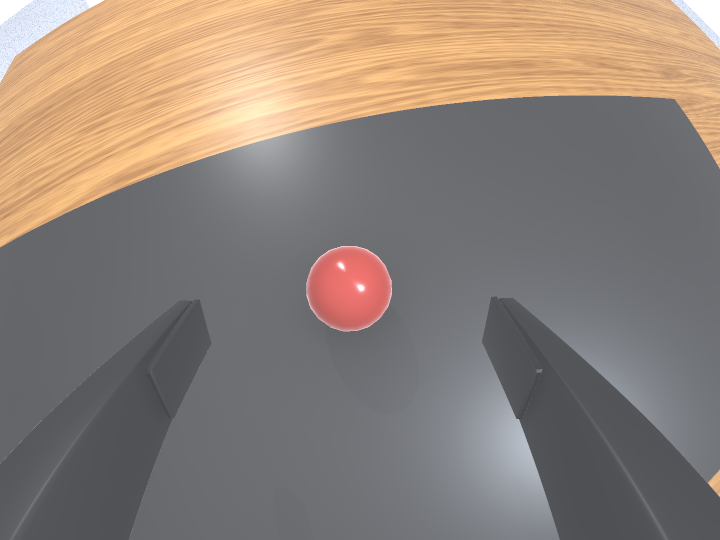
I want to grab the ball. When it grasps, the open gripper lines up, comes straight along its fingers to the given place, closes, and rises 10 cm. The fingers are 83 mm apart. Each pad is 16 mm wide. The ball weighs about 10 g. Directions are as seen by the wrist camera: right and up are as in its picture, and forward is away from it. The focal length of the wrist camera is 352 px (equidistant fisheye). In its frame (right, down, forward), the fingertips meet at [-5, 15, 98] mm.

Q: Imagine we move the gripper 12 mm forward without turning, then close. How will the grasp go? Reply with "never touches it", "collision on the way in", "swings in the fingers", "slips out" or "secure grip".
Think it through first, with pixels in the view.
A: Open fingertips: [220, 316] and [472, 314]
Their height above the table: 33 mm
Way in: clear.
Between the pads: nothing. They close 6 mm short of it.
Answer: never touches it

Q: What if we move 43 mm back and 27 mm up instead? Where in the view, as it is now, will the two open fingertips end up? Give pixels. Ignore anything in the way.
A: [114, 211] and [566, 203]

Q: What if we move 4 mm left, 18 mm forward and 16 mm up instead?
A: [216, 269] and [456, 266]

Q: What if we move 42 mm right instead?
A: [344, 325] and [596, 313]

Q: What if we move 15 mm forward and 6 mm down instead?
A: [225, 332] and [470, 330]

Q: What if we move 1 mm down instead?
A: [206, 324] and [485, 322]

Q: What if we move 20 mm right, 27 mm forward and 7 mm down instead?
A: [288, 332] and [508, 327]

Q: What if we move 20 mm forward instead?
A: [230, 313] and [465, 311]
